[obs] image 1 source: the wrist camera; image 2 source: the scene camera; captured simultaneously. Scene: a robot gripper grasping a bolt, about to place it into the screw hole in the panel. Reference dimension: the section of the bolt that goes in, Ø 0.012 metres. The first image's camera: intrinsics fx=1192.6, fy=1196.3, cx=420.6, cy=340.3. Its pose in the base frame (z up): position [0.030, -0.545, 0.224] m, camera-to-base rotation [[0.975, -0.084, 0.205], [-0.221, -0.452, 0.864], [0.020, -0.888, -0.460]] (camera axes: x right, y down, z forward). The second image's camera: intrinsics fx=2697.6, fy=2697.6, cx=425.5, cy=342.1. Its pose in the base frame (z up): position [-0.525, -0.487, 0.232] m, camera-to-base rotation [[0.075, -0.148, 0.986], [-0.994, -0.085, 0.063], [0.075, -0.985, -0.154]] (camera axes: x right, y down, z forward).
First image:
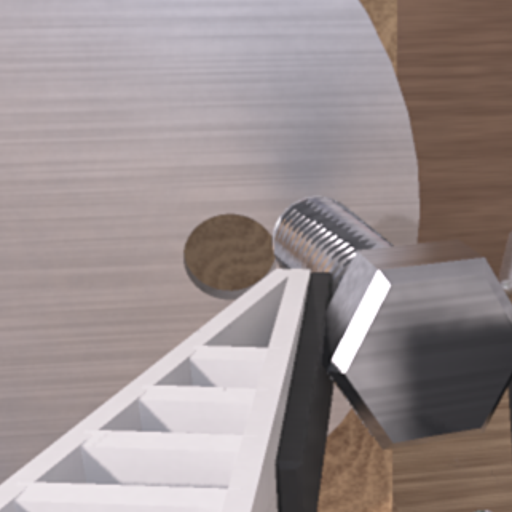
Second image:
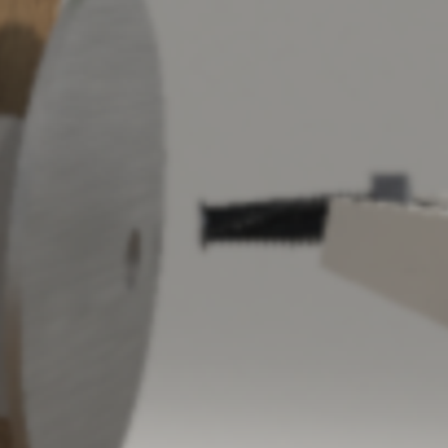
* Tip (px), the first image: [314, 238]
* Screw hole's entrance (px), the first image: [230, 257]
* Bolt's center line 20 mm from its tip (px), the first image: [359, 282]
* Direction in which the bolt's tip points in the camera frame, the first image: [-0.34, -0.33, 0.88]
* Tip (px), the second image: [200, 225]
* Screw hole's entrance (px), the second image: [133, 259]
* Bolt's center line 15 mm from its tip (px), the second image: [269, 221]
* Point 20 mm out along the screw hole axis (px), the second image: [224, 267]
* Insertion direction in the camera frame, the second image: [-0.99, -0.09, 0.12]
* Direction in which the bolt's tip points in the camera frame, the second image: [-1.00, 0.05, -0.04]
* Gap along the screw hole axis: 11.7 mm
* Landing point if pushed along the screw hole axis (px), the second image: [147, 220]
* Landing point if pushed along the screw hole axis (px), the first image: [307, 206]
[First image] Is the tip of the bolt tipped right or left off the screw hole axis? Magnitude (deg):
11.2 degrees left
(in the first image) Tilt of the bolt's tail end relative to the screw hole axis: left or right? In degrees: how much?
11.2 degrees right
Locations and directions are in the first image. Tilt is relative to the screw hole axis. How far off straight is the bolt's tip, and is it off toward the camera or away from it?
6.0°, away from the camera
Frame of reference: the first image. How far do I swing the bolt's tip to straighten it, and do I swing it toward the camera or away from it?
6.0°, toward the camera
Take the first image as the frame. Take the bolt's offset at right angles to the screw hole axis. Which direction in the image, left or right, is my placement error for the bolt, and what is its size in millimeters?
Right, 11.5 mm
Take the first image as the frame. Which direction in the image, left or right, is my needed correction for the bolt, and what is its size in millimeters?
Left, 11.5 mm
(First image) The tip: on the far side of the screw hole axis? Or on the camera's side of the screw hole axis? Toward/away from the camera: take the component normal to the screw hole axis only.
Camera's side
